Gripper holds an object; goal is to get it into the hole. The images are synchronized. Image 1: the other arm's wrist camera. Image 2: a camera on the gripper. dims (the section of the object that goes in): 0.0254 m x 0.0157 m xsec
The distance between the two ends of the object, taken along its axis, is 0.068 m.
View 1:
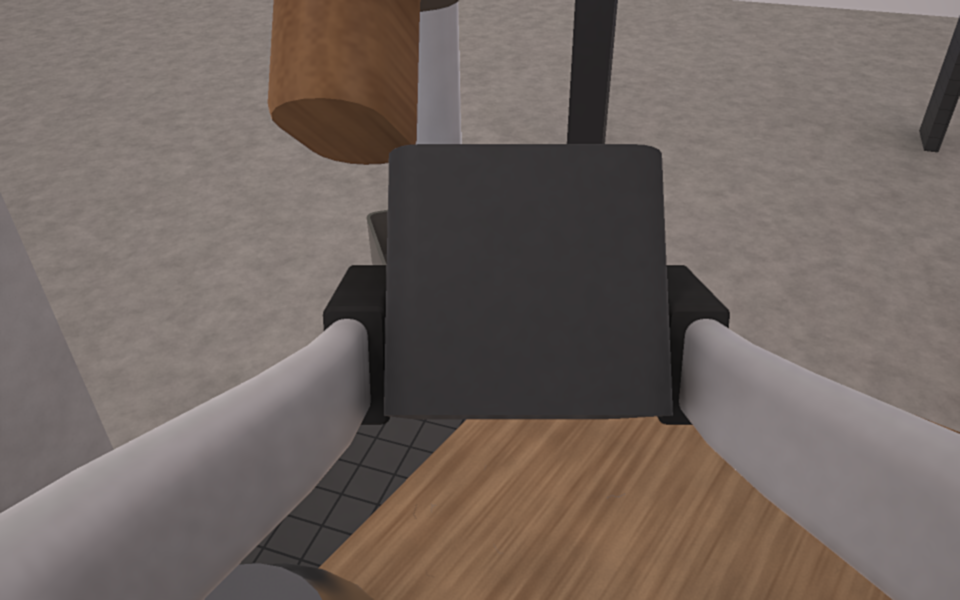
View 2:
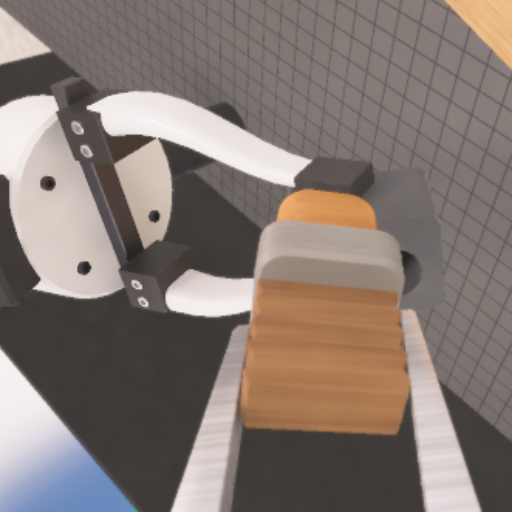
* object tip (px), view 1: (345, 135)
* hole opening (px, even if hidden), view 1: (533, 204)
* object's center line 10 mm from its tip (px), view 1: (348, 66)
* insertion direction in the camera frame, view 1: [0.00, 0.99, -0.16]
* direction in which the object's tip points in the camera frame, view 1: [-0.01, 0.99, -0.16]
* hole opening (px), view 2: (376, 277)
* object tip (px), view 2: (327, 216)
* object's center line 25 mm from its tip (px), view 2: (327, 271)
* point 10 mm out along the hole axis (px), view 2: (378, 298)
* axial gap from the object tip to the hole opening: 0.66 cm
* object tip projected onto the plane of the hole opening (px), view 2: (327, 204)
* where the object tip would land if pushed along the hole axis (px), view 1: (344, 182)
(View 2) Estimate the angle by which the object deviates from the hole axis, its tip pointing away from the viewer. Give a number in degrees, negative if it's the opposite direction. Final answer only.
-1
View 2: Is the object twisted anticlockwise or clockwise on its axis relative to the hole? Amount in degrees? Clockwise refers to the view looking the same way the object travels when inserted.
clockwise, 16 degrees
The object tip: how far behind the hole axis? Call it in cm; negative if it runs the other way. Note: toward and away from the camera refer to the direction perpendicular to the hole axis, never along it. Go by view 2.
-2.52
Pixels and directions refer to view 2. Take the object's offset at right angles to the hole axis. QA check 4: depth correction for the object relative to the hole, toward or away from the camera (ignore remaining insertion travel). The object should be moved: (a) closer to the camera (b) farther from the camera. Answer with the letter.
b
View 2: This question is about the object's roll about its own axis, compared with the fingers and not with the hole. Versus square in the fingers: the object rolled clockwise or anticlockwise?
clockwise
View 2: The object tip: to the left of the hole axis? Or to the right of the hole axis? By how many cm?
left, 1.27 cm
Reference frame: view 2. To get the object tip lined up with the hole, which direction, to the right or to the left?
right
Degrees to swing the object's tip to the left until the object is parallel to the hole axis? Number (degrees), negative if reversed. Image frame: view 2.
0
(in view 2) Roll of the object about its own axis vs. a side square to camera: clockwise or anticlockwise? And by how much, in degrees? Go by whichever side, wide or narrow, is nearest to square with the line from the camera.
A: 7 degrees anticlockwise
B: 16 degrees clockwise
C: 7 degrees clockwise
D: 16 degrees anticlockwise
C
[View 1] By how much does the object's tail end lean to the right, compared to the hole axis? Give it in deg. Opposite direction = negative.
+1
